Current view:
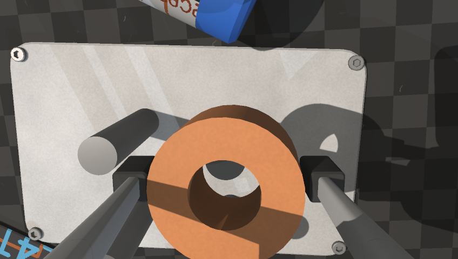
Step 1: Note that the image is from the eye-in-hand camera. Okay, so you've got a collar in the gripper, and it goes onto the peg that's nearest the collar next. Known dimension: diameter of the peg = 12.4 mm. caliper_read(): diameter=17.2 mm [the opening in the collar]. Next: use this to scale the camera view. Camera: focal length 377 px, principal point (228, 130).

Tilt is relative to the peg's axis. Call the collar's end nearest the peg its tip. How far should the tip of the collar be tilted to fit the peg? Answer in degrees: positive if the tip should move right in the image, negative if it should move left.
-3°
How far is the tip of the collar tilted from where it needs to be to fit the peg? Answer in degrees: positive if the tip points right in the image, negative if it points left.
+3°
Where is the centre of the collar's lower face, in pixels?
(232, 169)
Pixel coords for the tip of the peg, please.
(225, 160)
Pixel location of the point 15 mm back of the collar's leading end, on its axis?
(226, 188)
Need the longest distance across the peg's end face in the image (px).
41
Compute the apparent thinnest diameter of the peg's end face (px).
39
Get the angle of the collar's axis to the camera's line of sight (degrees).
19
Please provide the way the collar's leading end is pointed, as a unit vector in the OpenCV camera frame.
[0.11, -0.20, 0.97]
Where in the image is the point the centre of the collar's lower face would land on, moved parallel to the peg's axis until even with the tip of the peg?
(233, 160)
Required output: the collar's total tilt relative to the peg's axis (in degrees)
4
